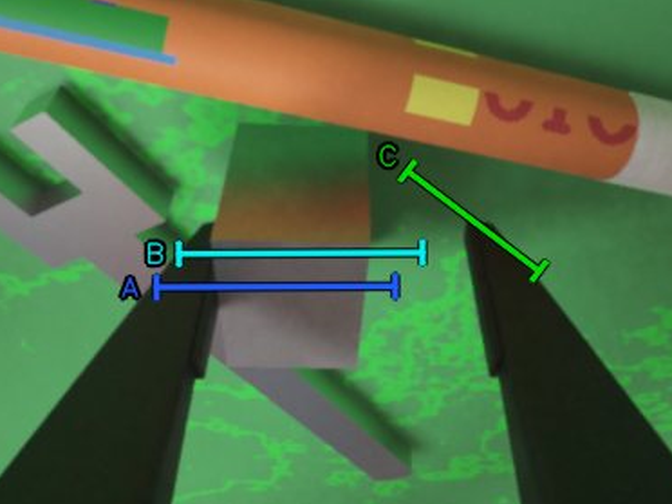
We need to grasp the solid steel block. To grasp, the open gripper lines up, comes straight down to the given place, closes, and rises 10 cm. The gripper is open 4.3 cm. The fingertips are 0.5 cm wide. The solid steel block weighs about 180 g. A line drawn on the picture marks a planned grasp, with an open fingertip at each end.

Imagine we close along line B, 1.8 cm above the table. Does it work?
Yes
